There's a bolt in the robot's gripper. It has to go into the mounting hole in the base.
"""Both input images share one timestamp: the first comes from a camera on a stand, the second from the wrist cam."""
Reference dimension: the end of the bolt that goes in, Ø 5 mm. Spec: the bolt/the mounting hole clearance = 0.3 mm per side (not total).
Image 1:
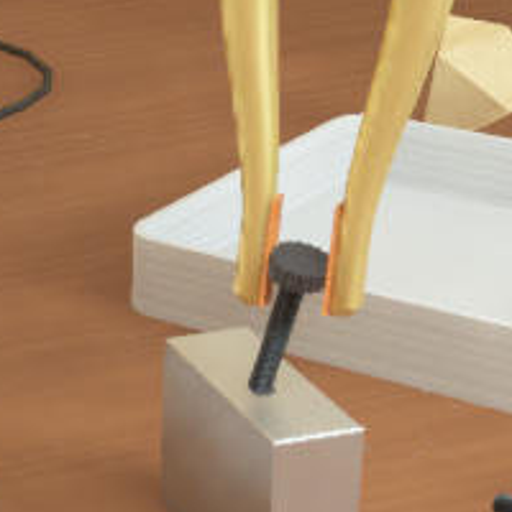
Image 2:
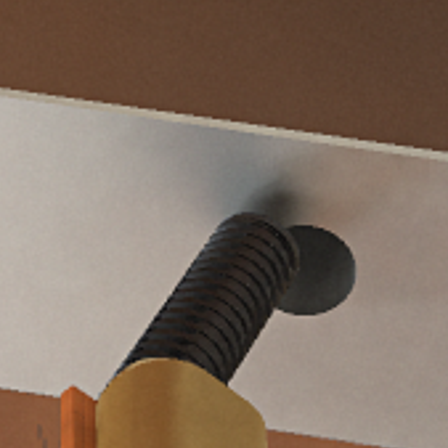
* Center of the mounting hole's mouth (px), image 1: (262,390)
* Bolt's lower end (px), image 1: (259,388)
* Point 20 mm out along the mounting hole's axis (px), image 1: (267,299)
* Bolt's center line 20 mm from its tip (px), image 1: (285,309)
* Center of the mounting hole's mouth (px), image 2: (303,271)
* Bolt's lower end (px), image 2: (257,250)
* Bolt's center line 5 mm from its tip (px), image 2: (222,302)
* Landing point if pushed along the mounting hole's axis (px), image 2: (260,231)
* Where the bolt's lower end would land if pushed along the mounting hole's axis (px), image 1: (258,396)
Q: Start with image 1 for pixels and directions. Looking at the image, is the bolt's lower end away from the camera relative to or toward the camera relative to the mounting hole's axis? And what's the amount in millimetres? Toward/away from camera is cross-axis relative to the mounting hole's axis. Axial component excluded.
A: 3 mm toward
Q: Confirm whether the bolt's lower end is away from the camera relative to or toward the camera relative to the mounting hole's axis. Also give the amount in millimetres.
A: 3 mm toward
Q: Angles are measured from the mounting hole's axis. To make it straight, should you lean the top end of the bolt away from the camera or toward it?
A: away
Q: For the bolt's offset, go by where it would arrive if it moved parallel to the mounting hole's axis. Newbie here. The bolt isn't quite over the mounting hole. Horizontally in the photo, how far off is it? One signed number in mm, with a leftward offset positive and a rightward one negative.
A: +1 mm
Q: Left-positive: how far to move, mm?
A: -1 mm
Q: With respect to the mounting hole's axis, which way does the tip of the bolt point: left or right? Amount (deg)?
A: 12° left
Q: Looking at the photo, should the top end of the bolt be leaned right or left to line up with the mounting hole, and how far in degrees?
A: Left, 12°
